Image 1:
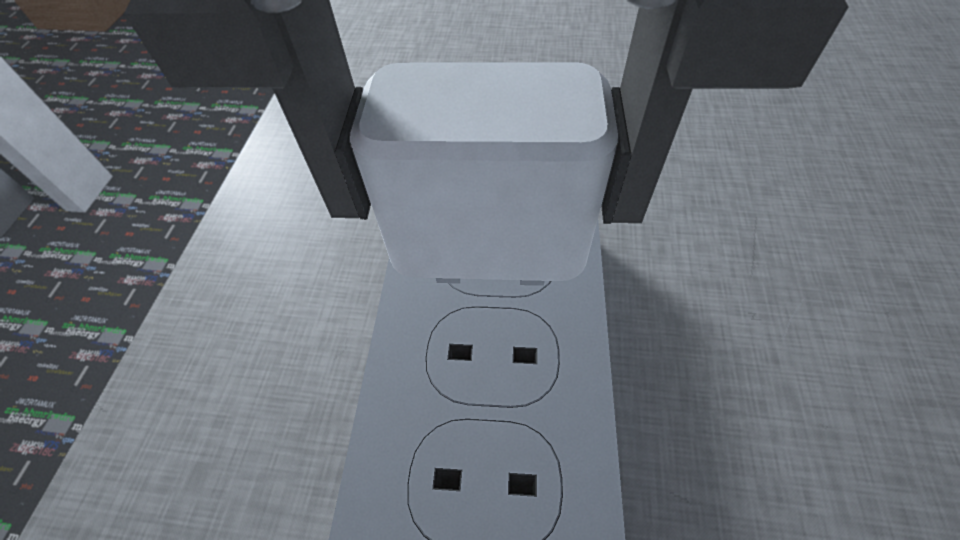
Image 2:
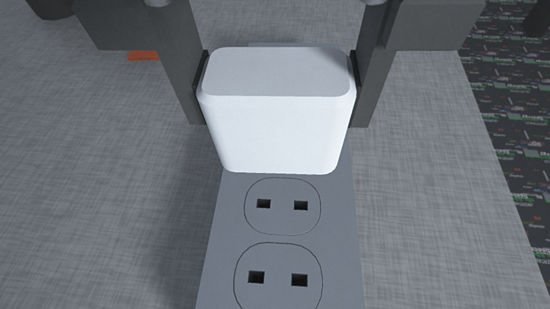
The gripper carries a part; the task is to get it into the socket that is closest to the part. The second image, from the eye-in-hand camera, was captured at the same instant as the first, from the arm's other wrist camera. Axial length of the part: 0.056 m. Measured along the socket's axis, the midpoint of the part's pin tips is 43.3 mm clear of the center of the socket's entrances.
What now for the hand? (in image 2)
Move the part 2.3 mm farther from the camera. Then slide it straight in.
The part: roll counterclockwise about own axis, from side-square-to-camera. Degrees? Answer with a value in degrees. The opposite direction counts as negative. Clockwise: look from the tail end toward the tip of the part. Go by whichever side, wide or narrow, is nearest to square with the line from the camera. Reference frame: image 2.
-4.7
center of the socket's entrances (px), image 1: [492, 353]
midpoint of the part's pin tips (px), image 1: [490, 278]
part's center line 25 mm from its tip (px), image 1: [487, 218]
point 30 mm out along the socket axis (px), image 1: [490, 310]
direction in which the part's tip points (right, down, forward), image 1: [0.04, 0.56, 0.83]
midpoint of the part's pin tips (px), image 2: [280, 170]
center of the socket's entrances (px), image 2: [282, 204]
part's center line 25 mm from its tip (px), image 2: [278, 137]
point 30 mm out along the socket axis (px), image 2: [281, 180]
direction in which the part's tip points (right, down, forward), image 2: [0.04, 0.56, 0.83]
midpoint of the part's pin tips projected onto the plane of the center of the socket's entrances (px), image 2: [281, 208]
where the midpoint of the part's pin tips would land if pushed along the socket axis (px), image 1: [492, 347]
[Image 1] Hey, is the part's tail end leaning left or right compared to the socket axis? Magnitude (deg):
0.0°
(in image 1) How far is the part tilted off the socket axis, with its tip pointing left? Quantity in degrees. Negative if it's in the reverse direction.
0.0
